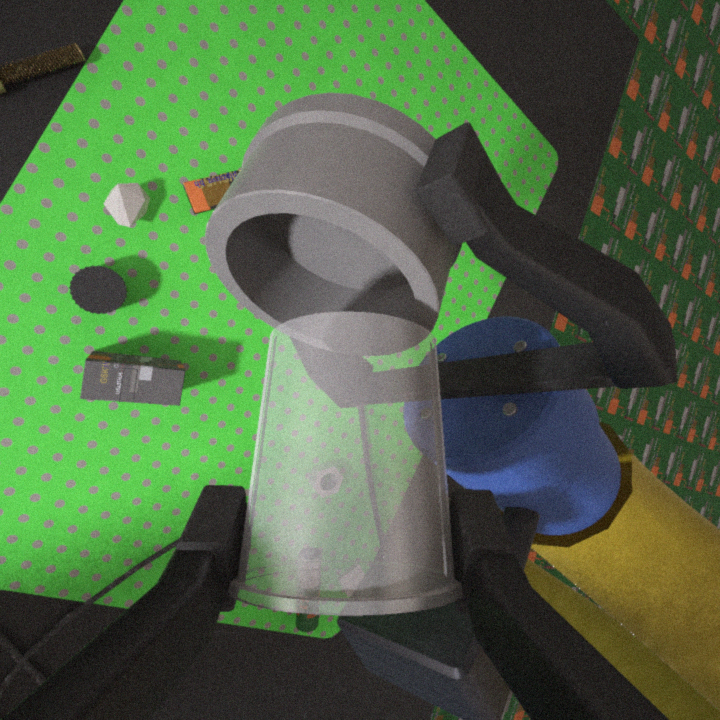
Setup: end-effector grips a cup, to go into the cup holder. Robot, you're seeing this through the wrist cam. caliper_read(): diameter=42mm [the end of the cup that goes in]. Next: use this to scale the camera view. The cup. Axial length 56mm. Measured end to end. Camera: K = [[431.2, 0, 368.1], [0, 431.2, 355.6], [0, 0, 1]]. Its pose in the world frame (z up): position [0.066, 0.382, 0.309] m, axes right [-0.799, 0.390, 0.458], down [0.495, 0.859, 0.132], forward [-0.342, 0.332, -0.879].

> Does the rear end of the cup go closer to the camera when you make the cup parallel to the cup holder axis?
Yes
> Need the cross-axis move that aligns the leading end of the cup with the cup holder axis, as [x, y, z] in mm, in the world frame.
[7.3, -11.0, -2.0]
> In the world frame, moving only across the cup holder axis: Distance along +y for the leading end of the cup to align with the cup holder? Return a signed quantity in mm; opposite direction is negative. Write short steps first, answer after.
Move right ≈ -12.9 mm, along [-0.60, 0.71, 0.38]
Move farther from the camera ≈ -3.6 mm, along [0.10, 0.54, -0.83]
y: -12.9 × 0.71 + -3.6 × 0.54 = -11.1 mm
Answer: -11.1
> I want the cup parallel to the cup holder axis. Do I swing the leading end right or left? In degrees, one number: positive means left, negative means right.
-17
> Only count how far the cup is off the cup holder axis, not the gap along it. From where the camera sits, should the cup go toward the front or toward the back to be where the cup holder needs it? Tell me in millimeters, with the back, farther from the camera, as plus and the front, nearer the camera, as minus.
-3.6 mm
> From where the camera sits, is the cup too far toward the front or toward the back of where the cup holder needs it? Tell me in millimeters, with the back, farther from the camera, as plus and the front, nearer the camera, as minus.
+3.6 mm
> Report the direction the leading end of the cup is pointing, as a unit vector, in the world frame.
[-0.59, -0.71, -0.39]
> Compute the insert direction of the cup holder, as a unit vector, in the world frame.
[-0.80, -0.46, -0.40]
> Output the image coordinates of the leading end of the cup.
(353, 345)
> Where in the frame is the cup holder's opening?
(319, 291)
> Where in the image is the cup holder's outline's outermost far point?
(307, 335)
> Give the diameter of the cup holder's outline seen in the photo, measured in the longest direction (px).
203 px
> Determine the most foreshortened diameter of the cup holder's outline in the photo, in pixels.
113 px
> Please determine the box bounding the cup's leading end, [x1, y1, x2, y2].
[270, 311, 435, 368]
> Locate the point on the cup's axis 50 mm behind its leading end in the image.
(347, 558)
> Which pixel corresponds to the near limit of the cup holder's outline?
(338, 225)
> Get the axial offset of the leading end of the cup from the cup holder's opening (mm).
9.0 mm
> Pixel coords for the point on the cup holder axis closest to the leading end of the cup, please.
(307, 319)
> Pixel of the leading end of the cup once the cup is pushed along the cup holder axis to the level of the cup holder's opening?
(363, 317)
